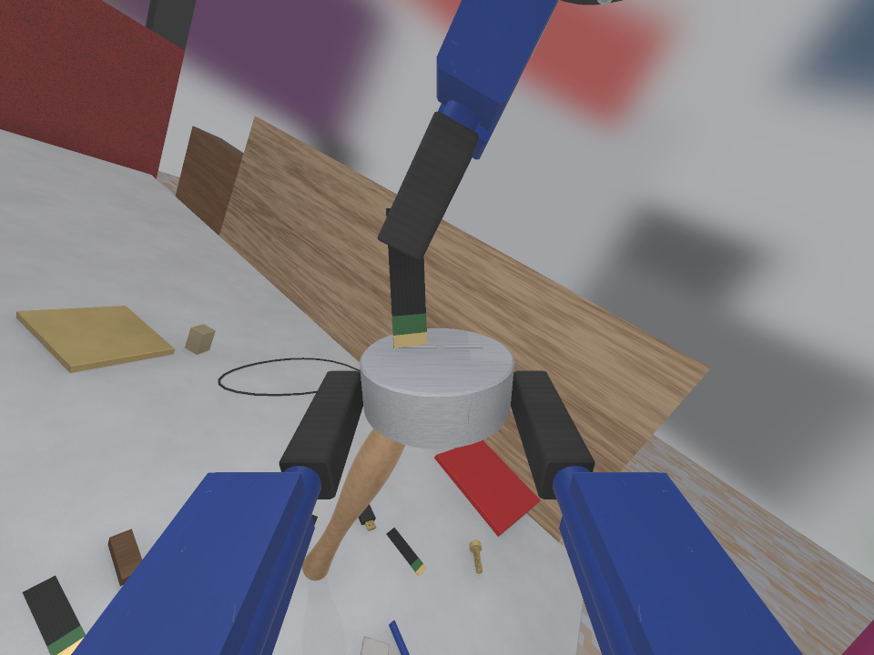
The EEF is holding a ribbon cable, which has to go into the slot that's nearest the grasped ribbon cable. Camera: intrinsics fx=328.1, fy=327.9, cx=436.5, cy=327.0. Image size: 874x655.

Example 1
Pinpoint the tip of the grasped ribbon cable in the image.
(410, 346)

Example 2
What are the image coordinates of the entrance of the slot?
(417, 347)

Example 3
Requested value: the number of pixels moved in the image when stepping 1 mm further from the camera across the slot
1.3

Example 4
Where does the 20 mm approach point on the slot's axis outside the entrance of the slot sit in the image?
(415, 285)

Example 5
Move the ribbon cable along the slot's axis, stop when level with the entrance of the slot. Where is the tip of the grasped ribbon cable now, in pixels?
(410, 347)

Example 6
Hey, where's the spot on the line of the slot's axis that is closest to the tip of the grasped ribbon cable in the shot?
(417, 346)

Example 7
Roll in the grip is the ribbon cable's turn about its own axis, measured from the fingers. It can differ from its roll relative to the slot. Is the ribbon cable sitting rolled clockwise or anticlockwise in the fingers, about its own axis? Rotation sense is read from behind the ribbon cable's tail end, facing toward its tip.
anticlockwise

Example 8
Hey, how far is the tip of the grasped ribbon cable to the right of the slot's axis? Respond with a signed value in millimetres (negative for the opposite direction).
-2.1

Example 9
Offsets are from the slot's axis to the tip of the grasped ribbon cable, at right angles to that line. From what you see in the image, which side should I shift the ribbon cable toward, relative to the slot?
The right

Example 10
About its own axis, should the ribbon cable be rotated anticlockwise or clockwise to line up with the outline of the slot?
clockwise

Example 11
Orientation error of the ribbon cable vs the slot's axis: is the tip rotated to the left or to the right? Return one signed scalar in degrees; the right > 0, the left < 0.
+1

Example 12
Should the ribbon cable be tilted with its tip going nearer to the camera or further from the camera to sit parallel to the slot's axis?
further

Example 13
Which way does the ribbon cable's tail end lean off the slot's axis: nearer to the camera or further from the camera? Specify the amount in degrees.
further, 11 deg
